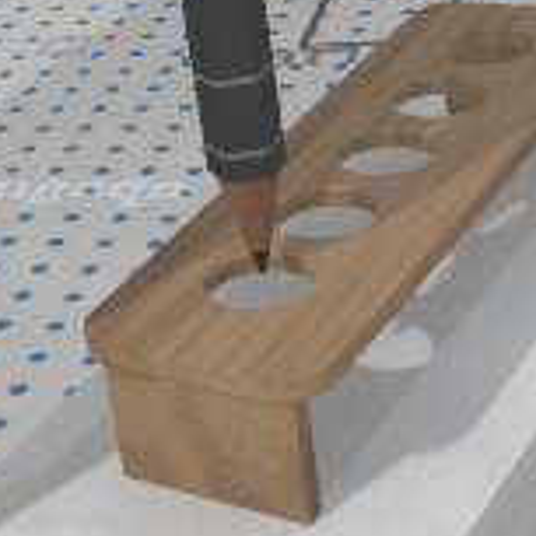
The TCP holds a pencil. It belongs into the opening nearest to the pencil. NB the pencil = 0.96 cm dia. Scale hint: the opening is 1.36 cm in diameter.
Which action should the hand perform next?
It's lined up and straight, so slide it straight in.
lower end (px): [262, 272]
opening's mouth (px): [260, 278]
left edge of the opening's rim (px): [205, 285]
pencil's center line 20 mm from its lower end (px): [241, 127]
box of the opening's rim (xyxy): [205, 251, 315, 307]
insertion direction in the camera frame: [0.19, 0.91, 0.36]
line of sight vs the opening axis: 60.2 degrees
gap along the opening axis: 0.2 mm
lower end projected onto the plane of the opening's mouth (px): [262, 273]
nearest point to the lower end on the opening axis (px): [260, 277]
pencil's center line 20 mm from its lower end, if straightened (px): [241, 127]
